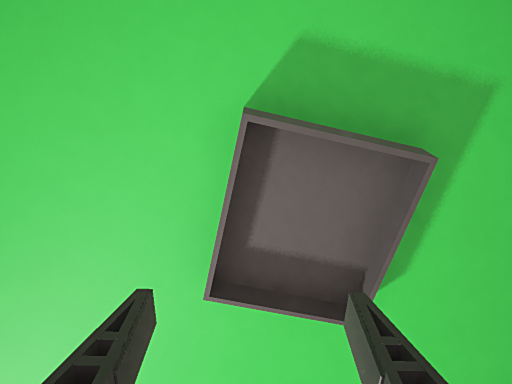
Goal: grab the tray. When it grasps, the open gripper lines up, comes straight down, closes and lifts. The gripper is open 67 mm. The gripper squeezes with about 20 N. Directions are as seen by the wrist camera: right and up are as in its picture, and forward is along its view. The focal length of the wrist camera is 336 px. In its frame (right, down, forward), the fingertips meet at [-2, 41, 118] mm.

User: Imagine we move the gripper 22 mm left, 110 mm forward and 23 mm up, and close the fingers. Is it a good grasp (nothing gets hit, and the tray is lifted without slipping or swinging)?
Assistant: Yes

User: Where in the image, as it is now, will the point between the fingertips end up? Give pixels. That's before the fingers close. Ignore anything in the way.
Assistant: [221, 217]
